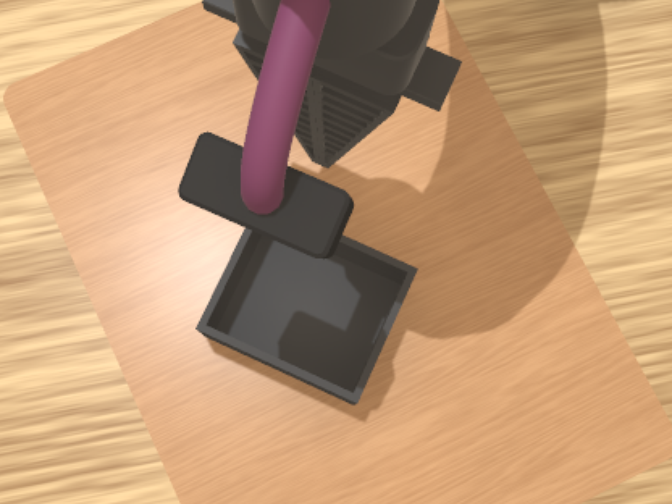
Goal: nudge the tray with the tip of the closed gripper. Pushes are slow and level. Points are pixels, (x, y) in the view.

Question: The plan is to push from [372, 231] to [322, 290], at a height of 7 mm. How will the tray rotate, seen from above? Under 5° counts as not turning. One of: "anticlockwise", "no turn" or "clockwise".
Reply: no turn
